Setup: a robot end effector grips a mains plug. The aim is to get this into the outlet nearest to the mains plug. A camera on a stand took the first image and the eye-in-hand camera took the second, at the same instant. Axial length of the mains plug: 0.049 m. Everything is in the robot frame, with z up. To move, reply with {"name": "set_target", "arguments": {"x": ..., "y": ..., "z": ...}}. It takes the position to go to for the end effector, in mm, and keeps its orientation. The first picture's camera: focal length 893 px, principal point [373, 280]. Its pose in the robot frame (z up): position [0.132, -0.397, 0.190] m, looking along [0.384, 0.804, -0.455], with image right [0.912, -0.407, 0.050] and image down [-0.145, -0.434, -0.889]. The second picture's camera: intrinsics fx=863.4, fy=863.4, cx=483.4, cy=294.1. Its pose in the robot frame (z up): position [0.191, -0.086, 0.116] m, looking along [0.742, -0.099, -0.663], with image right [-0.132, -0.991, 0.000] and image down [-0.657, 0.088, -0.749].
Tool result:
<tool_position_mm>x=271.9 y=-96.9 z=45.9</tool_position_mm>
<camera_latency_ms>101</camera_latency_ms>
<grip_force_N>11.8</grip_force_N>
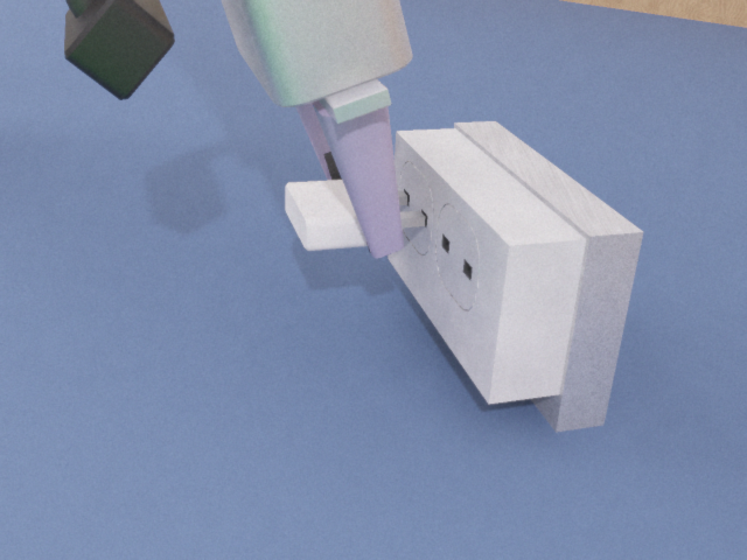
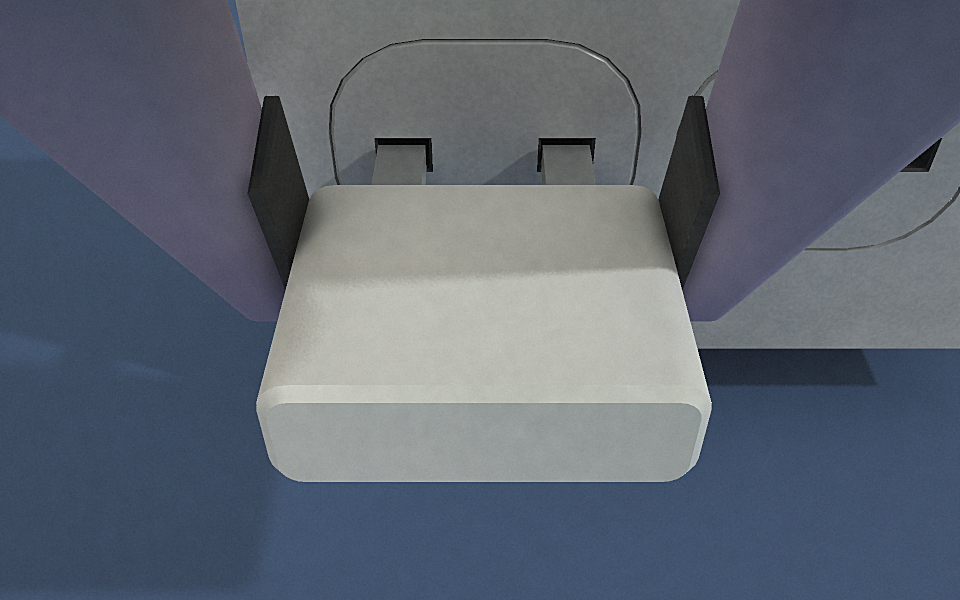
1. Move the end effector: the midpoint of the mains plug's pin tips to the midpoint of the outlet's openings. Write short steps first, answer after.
Now at x=271.9 y=-96.9 z=45.9
Move by x=0.1 y=-0.2 z=0.0
x: 271.9 + 0.1 = 272.0
y: -96.9 - 0.2 = -97.1
z: 45.9 + 0.0 = 45.9
Final answer: {"name": "set_target", "arguments": {"x": 272.0, "y": -97.1, "z": 45.9}}
